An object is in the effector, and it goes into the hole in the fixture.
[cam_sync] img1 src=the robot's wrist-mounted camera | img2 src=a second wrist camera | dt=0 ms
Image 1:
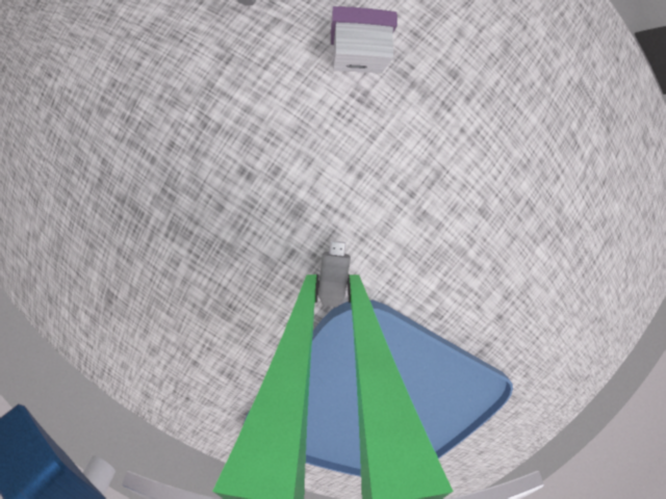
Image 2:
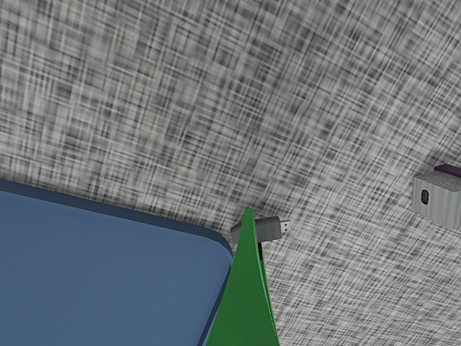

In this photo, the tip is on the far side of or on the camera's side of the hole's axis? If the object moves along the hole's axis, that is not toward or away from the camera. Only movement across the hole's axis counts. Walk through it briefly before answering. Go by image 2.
Image 2: tip at [290, 225], hole at [424, 197]
Image 1: tip at [338, 241], hole at [356, 66]
Let g be the gap along the axis, d the offset away from image 2's camera, and s the offset downward in image 2
s ≈ -5.4 mm
In image 2 it looks 66.0 mm out along the axis: 0.77 g + 0.64 d + 0.01 s = 66.0
In image 1 it looks -7.6 mm across the axis (right is positive): 0.52 d + 0.86 s = -7.6
Solving: g = 90.5 mm, d = -5.7 mm
So: camera's side

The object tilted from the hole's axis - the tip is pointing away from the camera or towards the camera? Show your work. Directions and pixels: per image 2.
If it were straight, the object would be seen about 77° from end-on
It's seen about 75° from end-on
Its back end leans 77 - 75 = 2° towards the camera, so its tip points away from the camera
So: away

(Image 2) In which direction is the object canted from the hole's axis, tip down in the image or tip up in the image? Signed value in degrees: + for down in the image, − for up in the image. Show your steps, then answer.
Tip at [290, 225]
30 mm back along its center line: [242, 233]
If it were straight, that would be at [243, 238]
The difference has a component of 4.8 px up in the image
At about 1.7 px/mm, that's 4.8 / 1.7 = 2.8 mm
Its back end leans asin(2.8 / 30) = 5° that way, so its tip points down in the image
So: 5
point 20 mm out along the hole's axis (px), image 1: [356, 103]
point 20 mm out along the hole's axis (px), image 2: [395, 205]
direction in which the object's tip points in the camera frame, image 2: [0.99, -0.16, 0.05]
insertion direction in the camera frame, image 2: [0.97, -0.26, 0.03]
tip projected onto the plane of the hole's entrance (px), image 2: [427, 187]
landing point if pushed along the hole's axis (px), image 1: [341, 65]

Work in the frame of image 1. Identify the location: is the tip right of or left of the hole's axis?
left

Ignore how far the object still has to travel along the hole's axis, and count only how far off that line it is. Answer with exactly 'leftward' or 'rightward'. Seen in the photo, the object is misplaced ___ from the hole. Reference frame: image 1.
leftward
